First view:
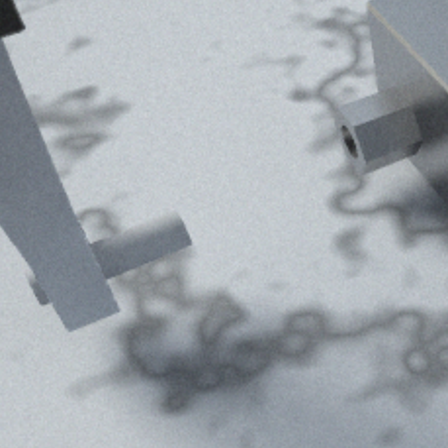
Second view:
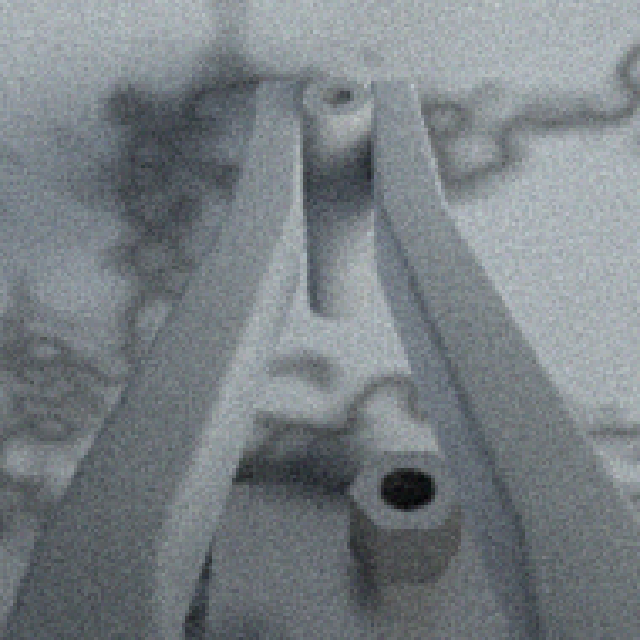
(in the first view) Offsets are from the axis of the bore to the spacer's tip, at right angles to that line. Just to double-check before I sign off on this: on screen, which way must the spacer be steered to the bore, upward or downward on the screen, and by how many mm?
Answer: Upward, 3.8 mm

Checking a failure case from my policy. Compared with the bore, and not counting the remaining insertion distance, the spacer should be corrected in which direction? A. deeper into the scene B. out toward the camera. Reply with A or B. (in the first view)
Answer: A
